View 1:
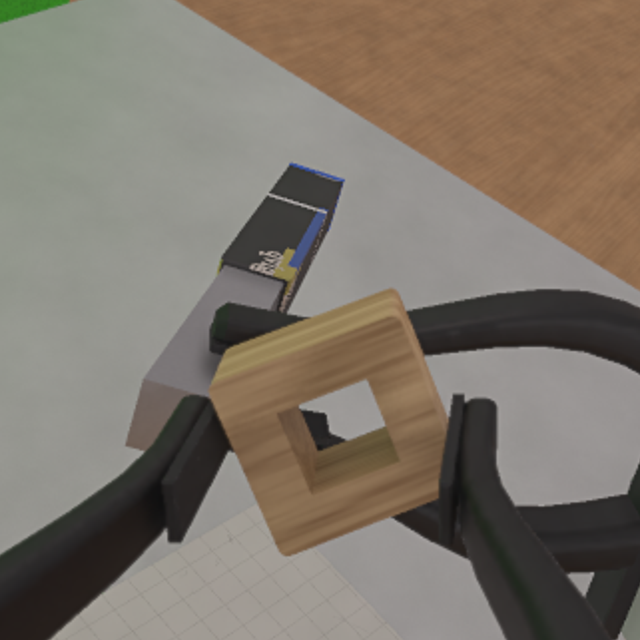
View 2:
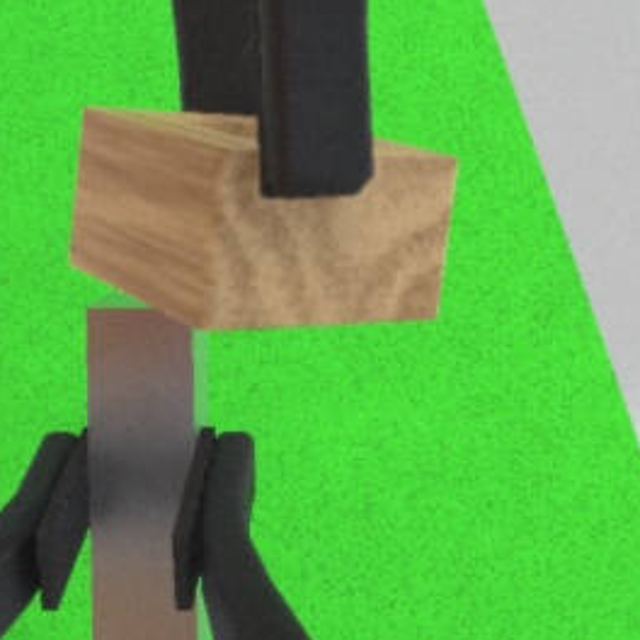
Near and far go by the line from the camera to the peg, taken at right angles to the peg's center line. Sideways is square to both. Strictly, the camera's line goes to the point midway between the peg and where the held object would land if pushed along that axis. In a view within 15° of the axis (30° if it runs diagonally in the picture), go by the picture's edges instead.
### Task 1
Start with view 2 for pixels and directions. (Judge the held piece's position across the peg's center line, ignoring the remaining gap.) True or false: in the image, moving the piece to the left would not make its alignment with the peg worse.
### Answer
True
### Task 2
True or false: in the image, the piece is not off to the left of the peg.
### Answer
True
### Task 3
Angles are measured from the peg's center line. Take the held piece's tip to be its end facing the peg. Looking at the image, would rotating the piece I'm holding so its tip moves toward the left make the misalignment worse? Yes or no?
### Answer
Yes
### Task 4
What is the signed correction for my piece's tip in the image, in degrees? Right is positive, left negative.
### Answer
7°
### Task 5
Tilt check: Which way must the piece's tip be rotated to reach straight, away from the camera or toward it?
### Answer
The tip must be rotated 5° toward the camera.
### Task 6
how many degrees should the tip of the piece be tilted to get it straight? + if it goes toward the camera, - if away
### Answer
+5°
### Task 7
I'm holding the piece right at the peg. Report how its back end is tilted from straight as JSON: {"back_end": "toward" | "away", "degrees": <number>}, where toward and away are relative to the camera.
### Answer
{"back_end": "toward", "degrees": 5}
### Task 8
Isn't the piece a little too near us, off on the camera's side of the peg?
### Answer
Yes
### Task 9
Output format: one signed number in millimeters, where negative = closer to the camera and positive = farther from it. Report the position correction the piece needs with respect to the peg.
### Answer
32
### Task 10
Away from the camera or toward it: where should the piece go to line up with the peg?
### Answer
Away from it
